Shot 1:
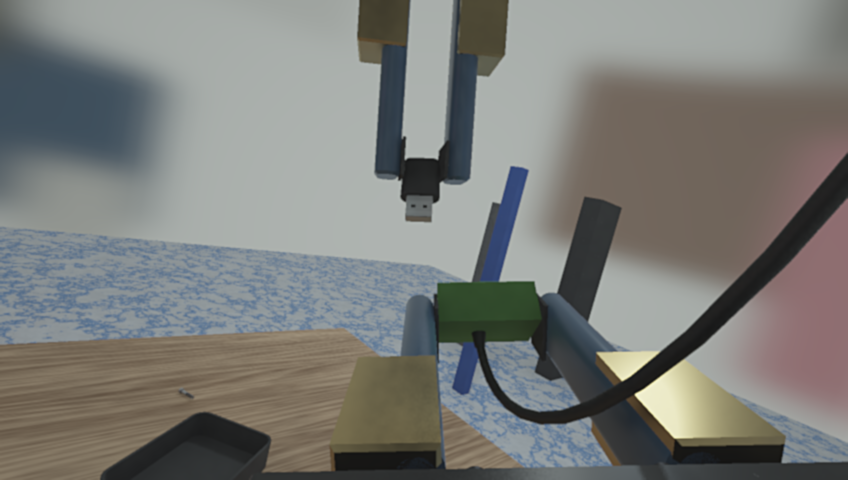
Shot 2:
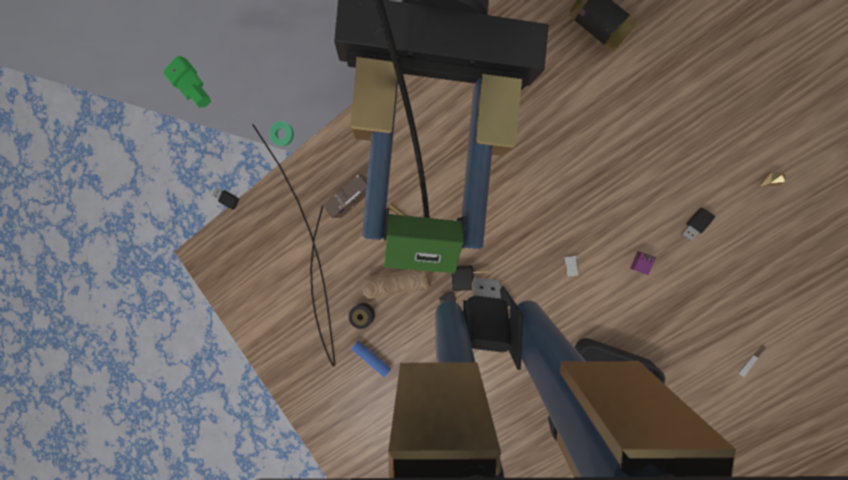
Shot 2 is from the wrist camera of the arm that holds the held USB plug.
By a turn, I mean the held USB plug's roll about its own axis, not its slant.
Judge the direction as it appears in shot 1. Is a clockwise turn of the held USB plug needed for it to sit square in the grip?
yes
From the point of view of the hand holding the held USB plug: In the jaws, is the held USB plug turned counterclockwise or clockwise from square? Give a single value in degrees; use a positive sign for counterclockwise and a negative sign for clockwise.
-8
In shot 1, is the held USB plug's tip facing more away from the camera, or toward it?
toward
